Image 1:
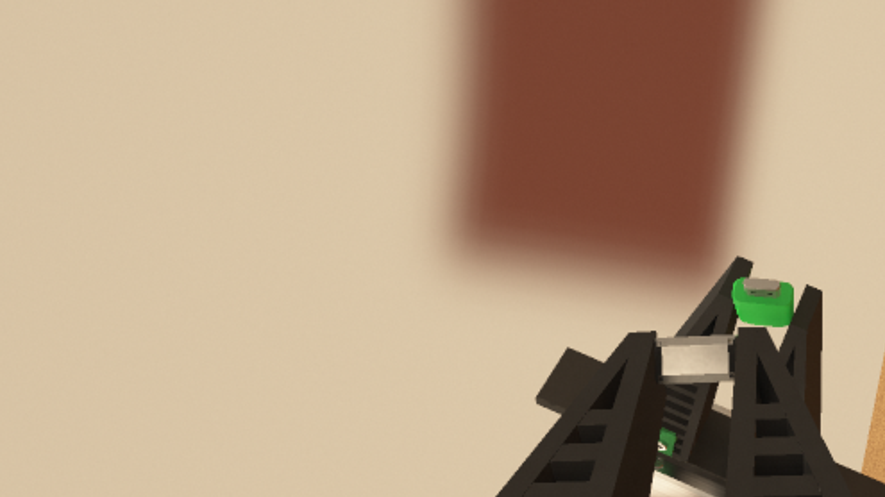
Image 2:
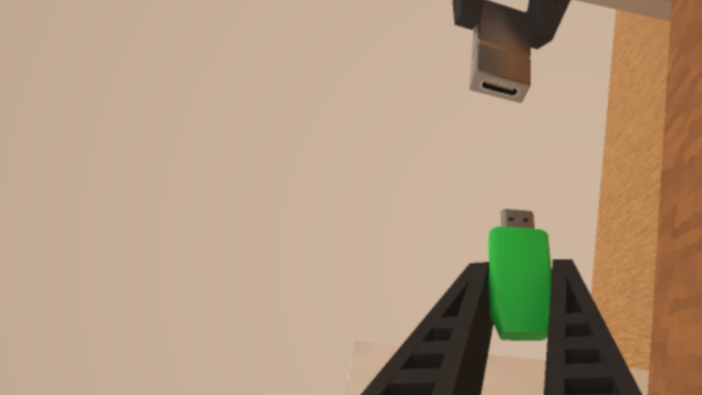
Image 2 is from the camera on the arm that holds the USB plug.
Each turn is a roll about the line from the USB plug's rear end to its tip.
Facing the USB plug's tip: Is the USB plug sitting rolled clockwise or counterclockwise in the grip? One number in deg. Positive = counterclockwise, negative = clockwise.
17

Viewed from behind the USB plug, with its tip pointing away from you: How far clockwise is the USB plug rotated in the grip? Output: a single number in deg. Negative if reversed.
17

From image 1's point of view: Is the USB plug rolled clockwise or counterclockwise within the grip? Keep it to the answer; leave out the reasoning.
Counterclockwise

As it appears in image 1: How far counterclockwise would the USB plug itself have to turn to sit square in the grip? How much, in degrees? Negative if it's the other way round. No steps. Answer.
-17

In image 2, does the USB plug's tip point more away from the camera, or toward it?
Away
